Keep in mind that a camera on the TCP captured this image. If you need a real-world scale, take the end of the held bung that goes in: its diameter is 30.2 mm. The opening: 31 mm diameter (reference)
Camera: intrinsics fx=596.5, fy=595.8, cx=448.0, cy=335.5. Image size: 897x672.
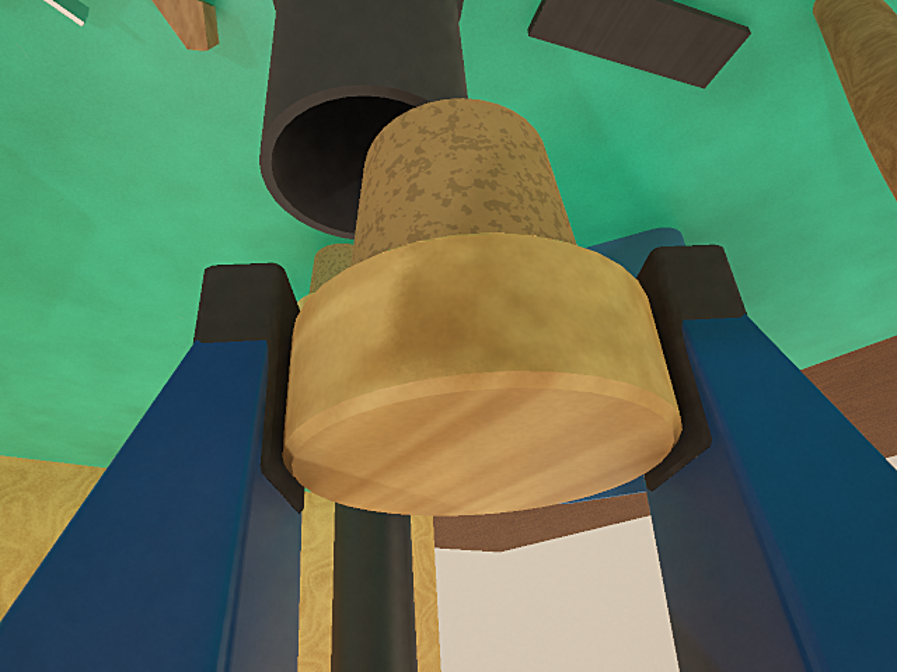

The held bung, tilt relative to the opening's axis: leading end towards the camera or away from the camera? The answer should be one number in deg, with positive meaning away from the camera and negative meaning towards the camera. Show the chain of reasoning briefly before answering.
Leading end at (456, 175)
30 mm back along its center line: (472, 355)
If it were straight, that would be at (474, 359)
The difference has a component of 3.8 px towards the camera
At about 3.72 px/mm, that's 3.8 / 3.72 = 1.0 mm
Its back end leans asin(1.0 / 30) = 2° that way, so its leading end points away from the camera
Answer: 2
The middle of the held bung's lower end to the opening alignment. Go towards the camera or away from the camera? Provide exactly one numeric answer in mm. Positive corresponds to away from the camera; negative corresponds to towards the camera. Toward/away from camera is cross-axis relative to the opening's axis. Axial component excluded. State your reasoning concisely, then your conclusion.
Leading end at (456, 175), opening at (370, 175)
Gap along the axis ≈ 8.1 mm
Pushed straight in, it lands at (452, 136)
Its miss has a component of 35.8 px towards the camera
Scale that way ≈ 4.72 px/mm
Offset = 35.8 / 4.72 = 7.6 mm
Answer: 7.6
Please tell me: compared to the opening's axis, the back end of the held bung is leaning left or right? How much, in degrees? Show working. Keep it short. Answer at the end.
Leading end at (456, 175)
30 mm back along its center line: (472, 355)
If it were straight, that would be at (474, 359)
The difference has a component of 2.4 px left
At about 8.21 px/mm, that's 2.4 / 8.21 = 0.3 mm
Its back end leans asin(0.3 / 30) = 1° that way, so its leading end points right
Answer: left, 1°
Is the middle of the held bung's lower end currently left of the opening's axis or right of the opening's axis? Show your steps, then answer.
Leading end at (456, 175), opening at (370, 175)
Gap along the axis ≈ 8.1 mm
Pushed straight in, it lands at (452, 136)
Its miss has a component of 83.7 px right
Scale that way ≈ 6.35 px/mm
Offset = 83.7 / 6.35 = 13.2 mm
Answer: right
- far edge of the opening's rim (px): (378, 234)
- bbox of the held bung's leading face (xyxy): [364, 99, 546, 234]
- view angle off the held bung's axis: 45°
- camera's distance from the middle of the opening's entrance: 10.1 cm
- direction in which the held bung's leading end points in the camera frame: [-0.06, -0.86, 0.51]
